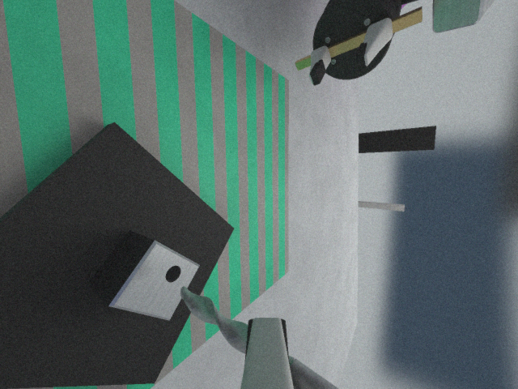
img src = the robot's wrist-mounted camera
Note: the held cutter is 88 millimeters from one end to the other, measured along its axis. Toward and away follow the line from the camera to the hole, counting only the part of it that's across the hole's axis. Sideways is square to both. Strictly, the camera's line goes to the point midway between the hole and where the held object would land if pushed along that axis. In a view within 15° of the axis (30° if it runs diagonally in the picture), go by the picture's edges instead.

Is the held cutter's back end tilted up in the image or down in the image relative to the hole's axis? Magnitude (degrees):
4° down
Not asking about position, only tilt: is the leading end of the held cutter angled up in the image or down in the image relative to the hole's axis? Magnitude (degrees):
4° up
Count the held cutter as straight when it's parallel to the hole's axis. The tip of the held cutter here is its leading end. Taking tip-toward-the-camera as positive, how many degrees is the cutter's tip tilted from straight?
8 degrees
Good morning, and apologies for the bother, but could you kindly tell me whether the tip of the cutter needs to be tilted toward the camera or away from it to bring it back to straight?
Away
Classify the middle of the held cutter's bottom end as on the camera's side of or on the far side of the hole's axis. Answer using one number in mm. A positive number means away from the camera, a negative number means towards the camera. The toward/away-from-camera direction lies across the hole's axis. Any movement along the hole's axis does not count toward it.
-5
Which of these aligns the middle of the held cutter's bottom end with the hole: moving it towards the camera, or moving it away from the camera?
away
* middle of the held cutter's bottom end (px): [184, 293]
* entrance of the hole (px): [173, 273]
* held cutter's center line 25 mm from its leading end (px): [228, 326]
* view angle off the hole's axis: 38°
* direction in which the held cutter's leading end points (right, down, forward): [-0.83, -0.20, 0.52]
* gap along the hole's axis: 19 mm
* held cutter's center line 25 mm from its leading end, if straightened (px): [226, 318]
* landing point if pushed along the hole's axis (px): [160, 278]
